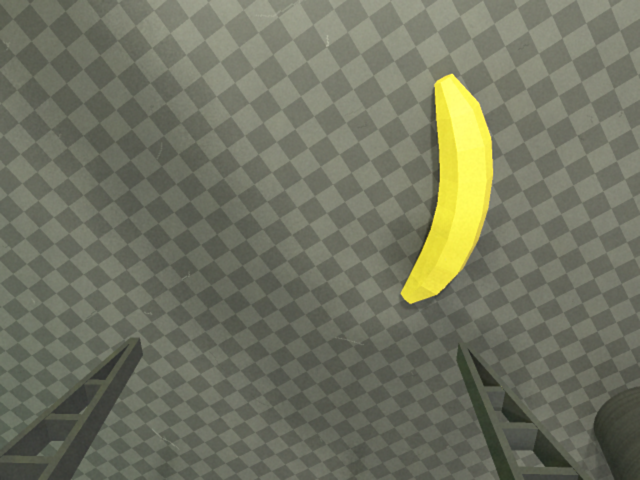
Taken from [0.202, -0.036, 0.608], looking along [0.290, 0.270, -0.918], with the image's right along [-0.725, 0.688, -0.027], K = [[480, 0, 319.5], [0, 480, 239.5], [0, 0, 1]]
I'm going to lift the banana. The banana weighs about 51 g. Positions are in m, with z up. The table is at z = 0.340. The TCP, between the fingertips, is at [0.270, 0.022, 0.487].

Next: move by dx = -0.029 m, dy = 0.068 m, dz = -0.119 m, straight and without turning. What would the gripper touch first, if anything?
Nothing
